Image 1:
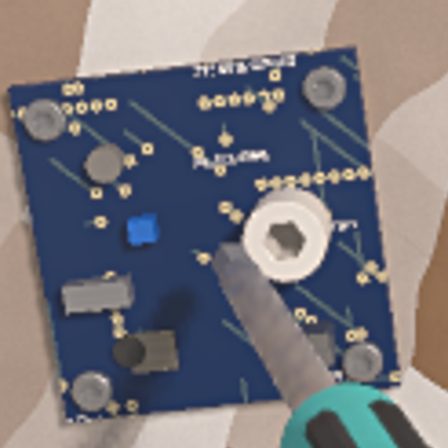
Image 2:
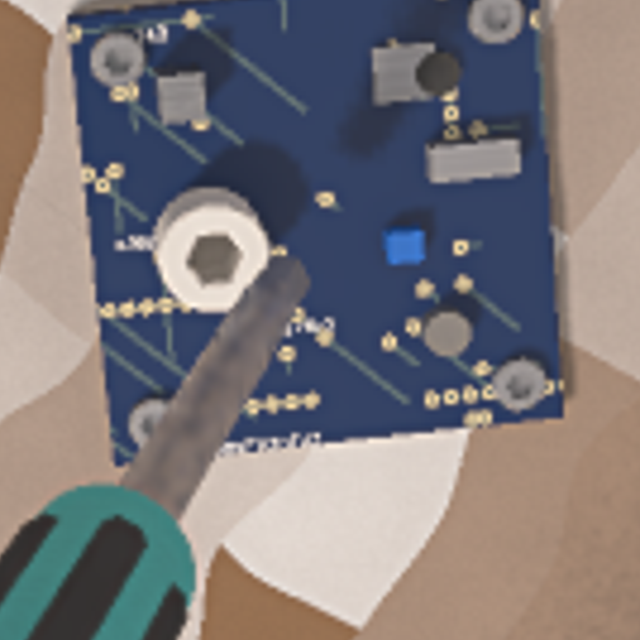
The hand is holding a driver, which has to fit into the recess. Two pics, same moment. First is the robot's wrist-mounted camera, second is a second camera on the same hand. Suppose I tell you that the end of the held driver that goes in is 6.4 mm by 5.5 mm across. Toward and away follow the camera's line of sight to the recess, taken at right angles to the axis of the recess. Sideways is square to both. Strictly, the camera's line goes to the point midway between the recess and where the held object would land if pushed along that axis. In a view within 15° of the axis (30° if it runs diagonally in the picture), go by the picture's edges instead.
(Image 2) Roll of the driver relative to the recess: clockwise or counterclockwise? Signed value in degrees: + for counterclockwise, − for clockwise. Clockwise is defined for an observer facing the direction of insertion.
-9
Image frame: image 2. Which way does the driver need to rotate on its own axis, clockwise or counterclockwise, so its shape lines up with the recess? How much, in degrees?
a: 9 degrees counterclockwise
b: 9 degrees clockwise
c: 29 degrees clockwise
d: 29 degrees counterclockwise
a
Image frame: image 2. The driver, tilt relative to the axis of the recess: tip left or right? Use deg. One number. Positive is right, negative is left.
17
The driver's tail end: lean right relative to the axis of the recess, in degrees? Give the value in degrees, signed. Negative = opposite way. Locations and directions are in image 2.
-17
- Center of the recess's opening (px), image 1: (283, 242)
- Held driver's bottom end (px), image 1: (230, 261)
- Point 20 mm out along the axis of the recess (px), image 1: (266, 281)
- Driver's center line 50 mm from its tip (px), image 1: (291, 359)
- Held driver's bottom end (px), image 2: (284, 278)
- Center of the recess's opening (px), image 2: (215, 258)
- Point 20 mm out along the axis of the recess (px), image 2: (234, 306)
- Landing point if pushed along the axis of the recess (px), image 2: (273, 256)
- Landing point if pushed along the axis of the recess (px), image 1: (239, 243)
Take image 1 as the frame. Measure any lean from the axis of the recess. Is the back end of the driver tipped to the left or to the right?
right
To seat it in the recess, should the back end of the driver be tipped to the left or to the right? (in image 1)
left
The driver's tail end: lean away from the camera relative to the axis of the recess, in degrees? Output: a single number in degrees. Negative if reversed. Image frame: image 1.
-10
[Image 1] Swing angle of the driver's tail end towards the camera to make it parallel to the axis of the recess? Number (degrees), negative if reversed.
-10
